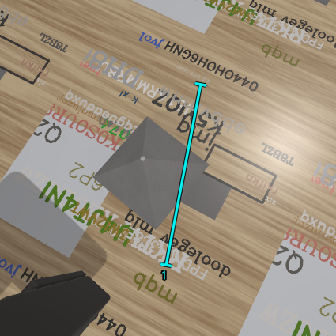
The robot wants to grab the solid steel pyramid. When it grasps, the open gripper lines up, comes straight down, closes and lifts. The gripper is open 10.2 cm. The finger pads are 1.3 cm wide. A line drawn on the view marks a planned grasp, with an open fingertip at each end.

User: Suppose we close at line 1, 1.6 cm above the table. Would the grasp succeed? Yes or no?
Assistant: No
